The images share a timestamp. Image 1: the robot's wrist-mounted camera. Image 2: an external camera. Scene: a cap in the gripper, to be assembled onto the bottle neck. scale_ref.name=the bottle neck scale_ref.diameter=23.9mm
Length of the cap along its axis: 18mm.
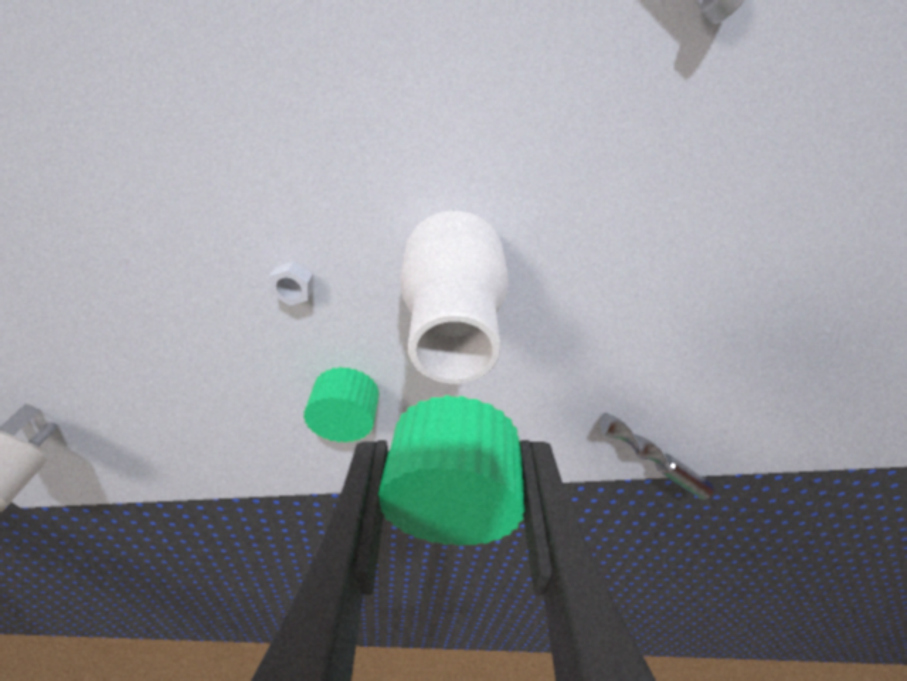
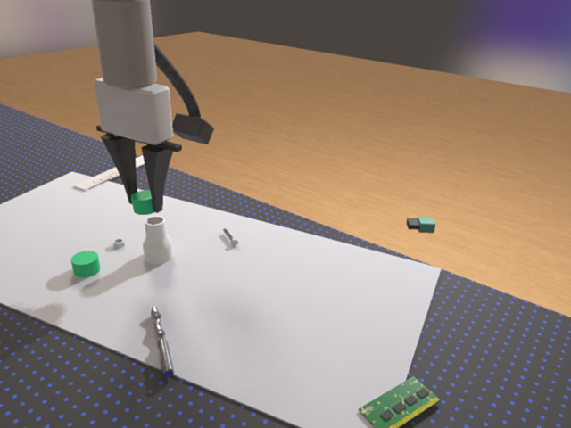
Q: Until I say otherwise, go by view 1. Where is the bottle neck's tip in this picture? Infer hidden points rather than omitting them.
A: (454, 351)
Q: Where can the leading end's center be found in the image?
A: (456, 439)
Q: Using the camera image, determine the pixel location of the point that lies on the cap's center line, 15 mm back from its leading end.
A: (451, 497)
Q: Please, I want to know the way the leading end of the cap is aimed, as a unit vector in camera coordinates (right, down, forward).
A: [0.08, -0.62, 0.78]
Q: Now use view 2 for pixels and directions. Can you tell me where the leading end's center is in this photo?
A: (147, 209)
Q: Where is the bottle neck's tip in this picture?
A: (154, 220)
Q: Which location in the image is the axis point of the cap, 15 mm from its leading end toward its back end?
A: (144, 197)
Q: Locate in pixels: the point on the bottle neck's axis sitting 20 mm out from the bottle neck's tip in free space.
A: (153, 205)
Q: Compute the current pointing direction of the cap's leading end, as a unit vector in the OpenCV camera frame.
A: [0.03, 0.90, 0.44]
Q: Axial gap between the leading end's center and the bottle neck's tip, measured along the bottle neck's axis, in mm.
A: 19.4 mm
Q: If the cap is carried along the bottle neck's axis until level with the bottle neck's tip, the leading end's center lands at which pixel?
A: (148, 224)
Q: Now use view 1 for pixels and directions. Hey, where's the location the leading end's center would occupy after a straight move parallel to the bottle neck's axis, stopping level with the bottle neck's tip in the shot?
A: (456, 380)
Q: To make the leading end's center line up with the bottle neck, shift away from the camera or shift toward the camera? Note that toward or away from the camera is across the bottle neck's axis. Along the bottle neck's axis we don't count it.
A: toward
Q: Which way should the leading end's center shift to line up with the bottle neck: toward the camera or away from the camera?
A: toward
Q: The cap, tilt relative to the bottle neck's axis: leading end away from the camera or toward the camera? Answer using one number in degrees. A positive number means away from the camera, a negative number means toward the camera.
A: 1
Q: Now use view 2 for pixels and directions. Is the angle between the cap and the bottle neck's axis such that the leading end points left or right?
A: right
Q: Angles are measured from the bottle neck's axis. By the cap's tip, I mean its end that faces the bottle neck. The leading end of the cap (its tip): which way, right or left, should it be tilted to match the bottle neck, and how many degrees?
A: Left, 3°
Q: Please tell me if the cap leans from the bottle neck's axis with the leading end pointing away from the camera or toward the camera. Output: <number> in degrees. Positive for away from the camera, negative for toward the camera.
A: -4
